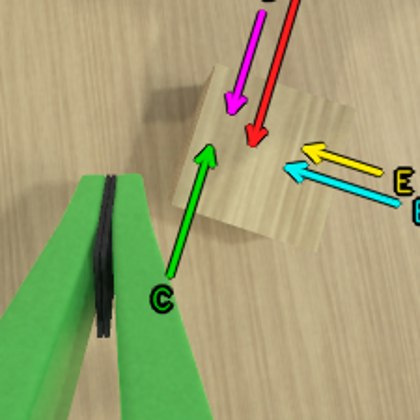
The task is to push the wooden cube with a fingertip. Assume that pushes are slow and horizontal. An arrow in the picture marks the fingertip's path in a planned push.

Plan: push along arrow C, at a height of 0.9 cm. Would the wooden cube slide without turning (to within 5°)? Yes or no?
No
